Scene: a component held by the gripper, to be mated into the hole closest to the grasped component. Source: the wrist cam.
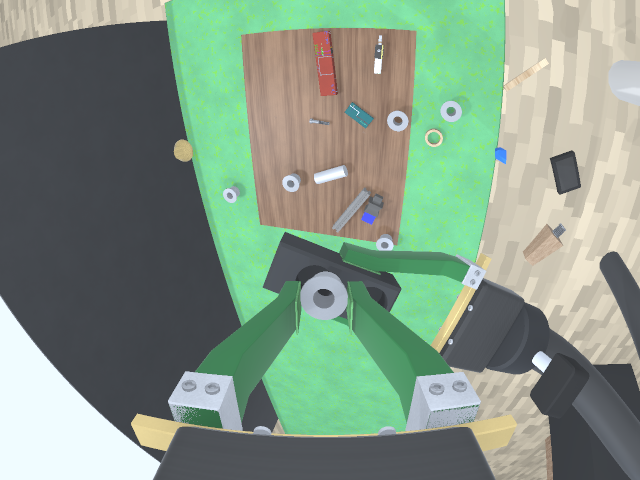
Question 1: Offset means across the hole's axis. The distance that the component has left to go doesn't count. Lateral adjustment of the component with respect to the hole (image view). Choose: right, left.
Left

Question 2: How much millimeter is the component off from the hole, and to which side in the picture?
7.6 mm to the right

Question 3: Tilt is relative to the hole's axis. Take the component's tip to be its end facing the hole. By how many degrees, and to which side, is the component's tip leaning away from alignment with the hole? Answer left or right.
5.2 degrees, right

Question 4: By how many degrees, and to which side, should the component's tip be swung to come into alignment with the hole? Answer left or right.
5.2 degrees, left

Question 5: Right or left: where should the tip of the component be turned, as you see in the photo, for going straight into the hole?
left
